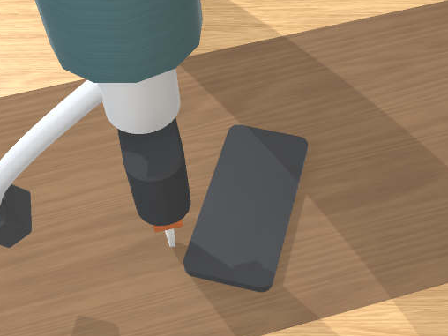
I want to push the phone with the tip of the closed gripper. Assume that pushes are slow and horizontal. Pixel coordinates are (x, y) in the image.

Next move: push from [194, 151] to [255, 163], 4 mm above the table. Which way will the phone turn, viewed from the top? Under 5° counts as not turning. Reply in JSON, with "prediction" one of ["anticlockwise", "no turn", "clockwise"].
{"prediction": "clockwise"}
